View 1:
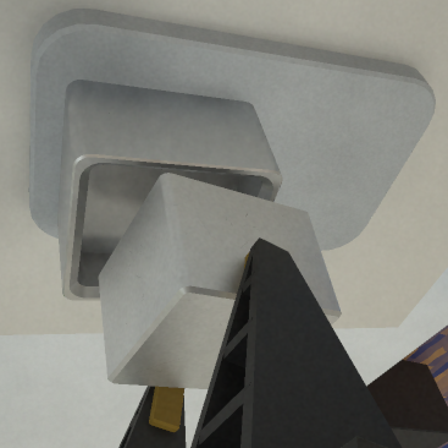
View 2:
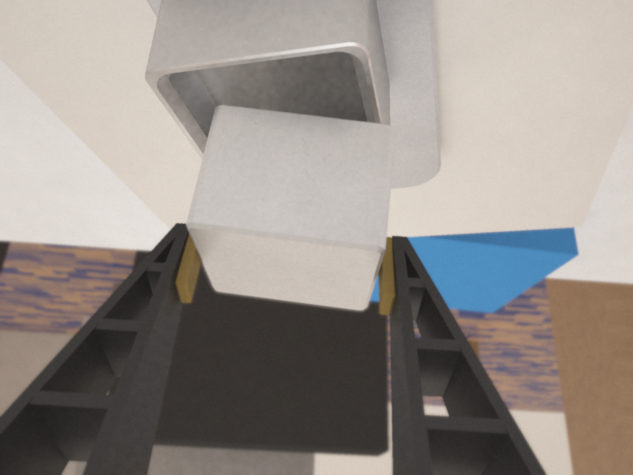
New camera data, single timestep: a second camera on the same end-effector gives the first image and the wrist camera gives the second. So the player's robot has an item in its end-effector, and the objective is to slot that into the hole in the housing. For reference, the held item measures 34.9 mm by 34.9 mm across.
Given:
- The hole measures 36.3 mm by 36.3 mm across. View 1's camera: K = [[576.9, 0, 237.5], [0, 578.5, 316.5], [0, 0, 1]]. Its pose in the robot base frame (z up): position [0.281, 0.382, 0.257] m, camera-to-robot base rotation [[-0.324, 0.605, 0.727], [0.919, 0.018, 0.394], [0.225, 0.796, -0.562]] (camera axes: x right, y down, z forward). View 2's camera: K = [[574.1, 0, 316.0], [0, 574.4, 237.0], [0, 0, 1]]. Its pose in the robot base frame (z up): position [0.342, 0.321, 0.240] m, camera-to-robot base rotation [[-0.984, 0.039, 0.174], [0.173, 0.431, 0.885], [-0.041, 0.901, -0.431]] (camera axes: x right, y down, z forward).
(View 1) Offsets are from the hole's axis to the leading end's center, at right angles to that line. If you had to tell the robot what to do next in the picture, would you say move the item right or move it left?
I'd say move it left.

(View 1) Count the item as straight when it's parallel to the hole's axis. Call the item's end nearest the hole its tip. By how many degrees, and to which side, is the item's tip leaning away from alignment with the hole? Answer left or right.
2 degrees, right

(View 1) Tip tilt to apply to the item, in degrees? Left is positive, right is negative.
+2°

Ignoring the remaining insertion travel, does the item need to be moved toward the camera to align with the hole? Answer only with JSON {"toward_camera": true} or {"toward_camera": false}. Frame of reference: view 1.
{"toward_camera": false}

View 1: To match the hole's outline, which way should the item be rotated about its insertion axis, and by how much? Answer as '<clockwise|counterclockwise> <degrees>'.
counterclockwise 14

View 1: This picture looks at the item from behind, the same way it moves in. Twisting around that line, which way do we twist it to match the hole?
Counterclockwise.

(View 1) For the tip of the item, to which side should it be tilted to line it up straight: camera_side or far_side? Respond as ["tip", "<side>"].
["tip", "far_side"]

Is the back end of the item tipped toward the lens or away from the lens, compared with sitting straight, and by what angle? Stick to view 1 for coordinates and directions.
Away from the lens, 5°
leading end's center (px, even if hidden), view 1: (201, 244)
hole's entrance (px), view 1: (167, 241)
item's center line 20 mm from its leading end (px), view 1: (217, 323)
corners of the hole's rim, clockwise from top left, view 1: (91, 170), (267, 184), (222, 293), (77, 292)
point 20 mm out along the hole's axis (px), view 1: (182, 312)
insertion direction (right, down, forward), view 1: [-0.23, -0.80, 0.56]
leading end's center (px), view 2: (305, 161)
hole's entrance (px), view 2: (280, 129)
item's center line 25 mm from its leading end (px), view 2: (288, 268)
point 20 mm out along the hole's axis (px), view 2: (273, 212)
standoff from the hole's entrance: 5 mm
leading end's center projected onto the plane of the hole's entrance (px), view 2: (306, 143)
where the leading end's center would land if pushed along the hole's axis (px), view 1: (197, 228)
